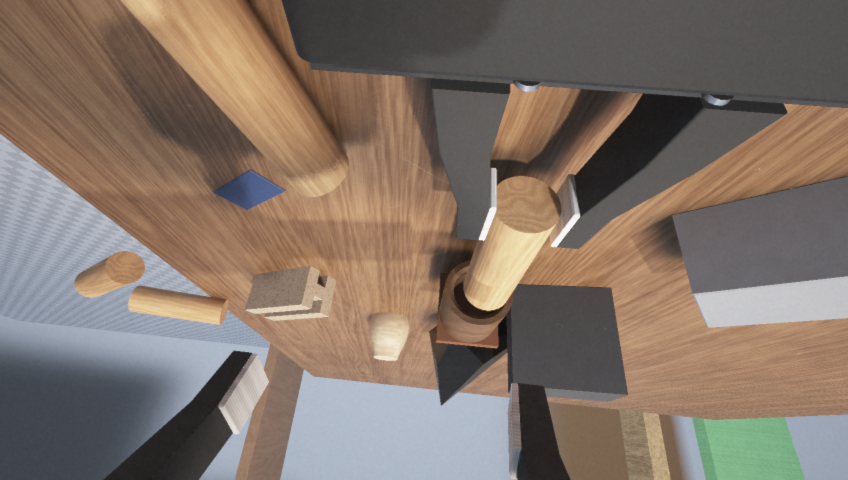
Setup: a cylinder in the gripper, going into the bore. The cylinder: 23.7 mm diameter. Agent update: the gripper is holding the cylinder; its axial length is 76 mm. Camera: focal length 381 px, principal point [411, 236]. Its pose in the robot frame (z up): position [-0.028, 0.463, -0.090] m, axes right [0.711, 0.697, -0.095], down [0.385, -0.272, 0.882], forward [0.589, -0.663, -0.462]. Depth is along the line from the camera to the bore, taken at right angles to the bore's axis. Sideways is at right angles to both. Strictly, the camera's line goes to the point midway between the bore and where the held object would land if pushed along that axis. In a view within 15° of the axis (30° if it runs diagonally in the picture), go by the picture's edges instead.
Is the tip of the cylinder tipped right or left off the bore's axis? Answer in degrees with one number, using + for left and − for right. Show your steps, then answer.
Tip at [486, 288]
50 mm back along its center line: [508, 240]
If it were straight, that would be at [509, 244]
The difference has a component of 2.3 px left
At about 2.58 px/mm, that's 2.3 / 2.58 = 0.9 mm
Its tail end leans asin(0.9 / 50) = 1° that way, so its tip points right
=> -1

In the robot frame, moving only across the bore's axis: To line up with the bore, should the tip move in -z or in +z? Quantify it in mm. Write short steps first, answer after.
Move right ≈ -2.7 mm, along [0.66, 0.63, 0.41]
Move away from the camera ≈ 0.8 mm, along [0.29, 0.28, -0.91]
z: -2.7 × 0.41 + 0.8 × -0.91 = -1.8 mm
=> 1.8 mm -z

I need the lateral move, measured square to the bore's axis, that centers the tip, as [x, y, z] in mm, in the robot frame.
[-1.6, -1.5, -1.8]

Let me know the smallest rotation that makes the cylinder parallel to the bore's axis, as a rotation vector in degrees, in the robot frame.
[2, 2, 0]

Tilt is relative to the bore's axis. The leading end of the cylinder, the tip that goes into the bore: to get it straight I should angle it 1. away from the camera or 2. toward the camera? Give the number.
1

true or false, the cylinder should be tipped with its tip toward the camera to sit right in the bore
false
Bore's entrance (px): [478, 291]
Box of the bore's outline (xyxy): [454, 268, 503, 315]
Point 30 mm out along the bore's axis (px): [489, 269]
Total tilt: 2°
